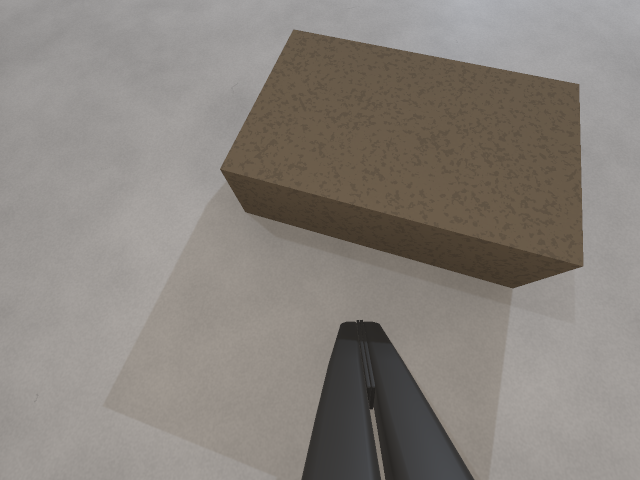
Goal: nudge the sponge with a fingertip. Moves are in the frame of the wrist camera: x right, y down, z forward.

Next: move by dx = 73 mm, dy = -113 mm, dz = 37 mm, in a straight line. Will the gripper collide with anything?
Yes
